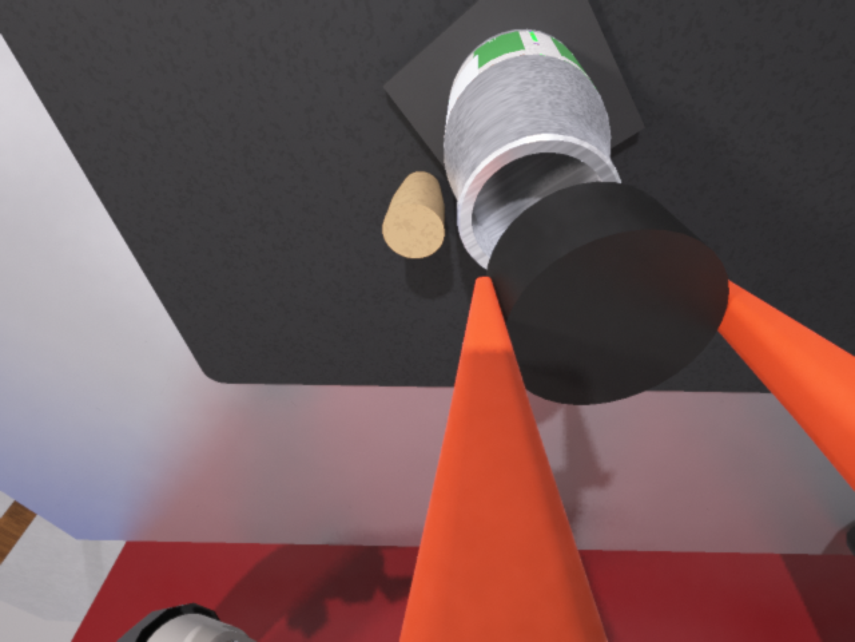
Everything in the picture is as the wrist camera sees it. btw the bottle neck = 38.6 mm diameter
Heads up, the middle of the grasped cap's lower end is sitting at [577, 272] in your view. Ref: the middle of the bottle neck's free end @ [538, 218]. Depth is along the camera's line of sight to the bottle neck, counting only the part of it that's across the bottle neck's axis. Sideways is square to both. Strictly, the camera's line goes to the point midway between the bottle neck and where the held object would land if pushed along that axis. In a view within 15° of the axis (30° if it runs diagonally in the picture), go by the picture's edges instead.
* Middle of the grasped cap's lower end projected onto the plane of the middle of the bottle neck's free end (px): [570, 245]
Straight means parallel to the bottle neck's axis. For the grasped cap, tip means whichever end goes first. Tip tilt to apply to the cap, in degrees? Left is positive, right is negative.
-9°
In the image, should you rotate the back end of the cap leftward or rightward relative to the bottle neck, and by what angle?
Leftward, 9°
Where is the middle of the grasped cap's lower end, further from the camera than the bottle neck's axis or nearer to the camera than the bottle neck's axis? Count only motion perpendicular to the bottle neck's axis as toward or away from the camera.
Further
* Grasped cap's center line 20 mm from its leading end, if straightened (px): [595, 332]
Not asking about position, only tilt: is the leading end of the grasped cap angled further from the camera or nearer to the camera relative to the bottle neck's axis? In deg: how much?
0 deg
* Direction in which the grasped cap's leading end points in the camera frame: [-0.07, -0.62, 0.78]
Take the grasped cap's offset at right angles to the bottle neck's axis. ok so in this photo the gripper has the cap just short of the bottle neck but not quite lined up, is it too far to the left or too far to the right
too far to the right
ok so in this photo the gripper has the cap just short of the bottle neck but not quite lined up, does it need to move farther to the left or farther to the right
farther to the left
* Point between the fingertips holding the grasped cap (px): [587, 281]
